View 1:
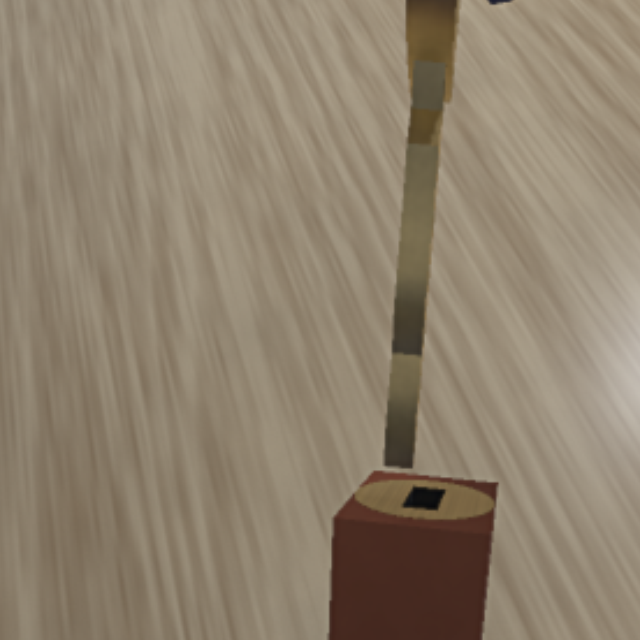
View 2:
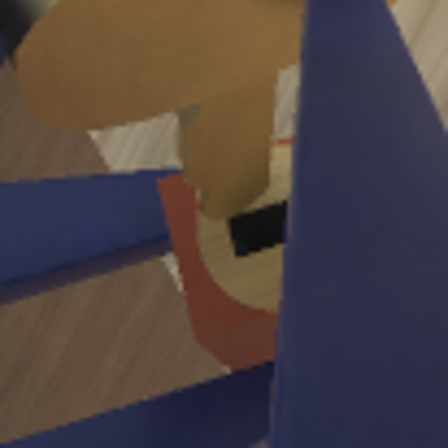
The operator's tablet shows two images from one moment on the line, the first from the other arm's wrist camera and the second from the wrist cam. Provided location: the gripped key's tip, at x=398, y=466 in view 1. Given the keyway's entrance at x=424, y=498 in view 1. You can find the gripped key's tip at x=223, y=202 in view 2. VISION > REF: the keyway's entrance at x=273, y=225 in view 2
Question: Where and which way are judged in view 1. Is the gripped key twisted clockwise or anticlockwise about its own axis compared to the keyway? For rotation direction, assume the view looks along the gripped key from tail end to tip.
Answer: Anticlockwise

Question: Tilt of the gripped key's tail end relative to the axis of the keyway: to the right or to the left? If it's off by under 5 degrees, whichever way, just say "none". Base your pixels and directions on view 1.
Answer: none

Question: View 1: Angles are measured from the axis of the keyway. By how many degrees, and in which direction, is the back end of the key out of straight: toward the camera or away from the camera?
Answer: 9°, away from the camera

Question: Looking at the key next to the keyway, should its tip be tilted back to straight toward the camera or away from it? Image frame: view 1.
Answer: Its tip should be tilted back away from the camera.

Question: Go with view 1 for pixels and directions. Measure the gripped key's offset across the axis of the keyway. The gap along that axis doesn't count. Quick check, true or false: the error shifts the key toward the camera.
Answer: True

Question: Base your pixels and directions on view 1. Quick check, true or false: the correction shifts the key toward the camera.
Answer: False

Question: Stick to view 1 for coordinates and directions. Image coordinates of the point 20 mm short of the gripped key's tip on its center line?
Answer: x=418, y=217

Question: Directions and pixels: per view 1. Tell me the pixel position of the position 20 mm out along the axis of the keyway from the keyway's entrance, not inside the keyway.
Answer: x=442, y=260

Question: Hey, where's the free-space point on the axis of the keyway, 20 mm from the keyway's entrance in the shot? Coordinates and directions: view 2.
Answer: x=238, y=162

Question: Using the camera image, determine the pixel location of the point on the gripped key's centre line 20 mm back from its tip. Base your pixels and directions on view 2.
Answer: x=223, y=119

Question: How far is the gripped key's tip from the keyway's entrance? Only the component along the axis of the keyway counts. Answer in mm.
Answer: 3.4 mm

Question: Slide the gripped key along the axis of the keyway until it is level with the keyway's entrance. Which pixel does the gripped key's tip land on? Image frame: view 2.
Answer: x=229, y=211

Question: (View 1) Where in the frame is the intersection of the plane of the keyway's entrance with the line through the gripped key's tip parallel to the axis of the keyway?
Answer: x=396, y=505

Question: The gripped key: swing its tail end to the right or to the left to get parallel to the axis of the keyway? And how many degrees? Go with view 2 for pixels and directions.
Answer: 9 degrees left

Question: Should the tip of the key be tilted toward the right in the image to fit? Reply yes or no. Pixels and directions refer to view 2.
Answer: yes
